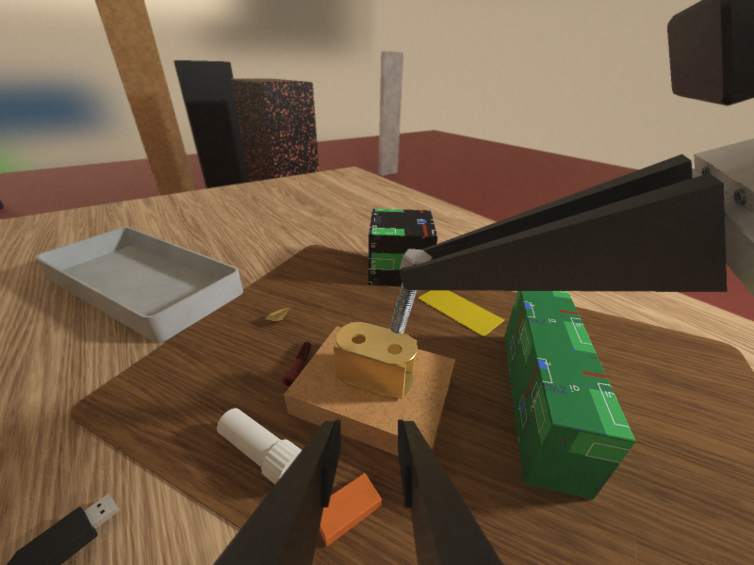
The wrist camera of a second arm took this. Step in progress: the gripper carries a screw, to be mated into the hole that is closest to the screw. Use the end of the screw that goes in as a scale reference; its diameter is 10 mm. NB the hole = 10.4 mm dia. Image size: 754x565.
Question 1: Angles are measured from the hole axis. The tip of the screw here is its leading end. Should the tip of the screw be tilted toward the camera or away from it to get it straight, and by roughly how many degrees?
Toward the camera, 2°
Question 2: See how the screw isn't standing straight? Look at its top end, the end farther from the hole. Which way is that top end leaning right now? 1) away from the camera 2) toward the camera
2
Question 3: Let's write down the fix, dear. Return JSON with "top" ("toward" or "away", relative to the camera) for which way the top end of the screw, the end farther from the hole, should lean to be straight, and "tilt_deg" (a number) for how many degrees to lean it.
{"top": "away", "tilt_deg": 2}
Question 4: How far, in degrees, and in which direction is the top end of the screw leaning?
10° to the right
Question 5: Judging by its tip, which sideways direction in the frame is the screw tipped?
Left
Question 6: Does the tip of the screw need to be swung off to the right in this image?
Yes.
